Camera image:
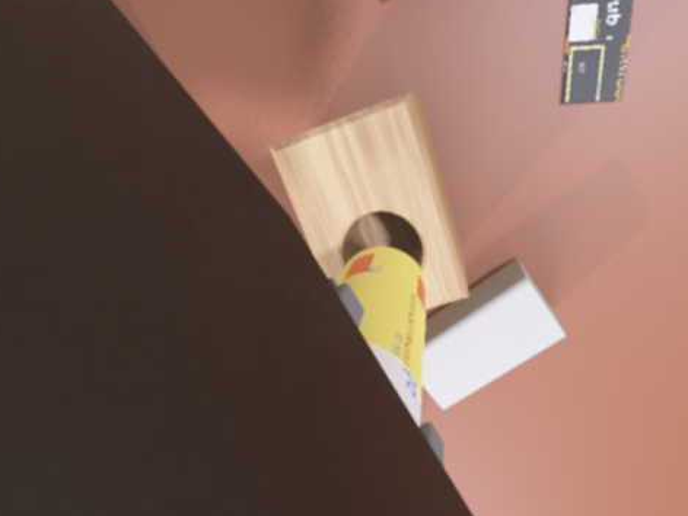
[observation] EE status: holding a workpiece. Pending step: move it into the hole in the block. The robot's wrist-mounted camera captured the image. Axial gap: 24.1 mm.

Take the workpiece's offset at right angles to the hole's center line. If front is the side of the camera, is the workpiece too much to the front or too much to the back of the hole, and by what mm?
Too much to the back, 1.5 mm.
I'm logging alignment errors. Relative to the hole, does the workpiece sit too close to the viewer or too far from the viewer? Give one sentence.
It sits too far from the viewer.
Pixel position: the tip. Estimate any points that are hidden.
(382, 290)
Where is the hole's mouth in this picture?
(382, 253)
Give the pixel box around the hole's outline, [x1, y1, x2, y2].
[341, 211, 423, 292]
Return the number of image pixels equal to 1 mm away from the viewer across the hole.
3.5
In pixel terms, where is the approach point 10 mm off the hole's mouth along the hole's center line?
(378, 263)
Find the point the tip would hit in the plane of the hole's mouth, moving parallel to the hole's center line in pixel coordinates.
(390, 261)
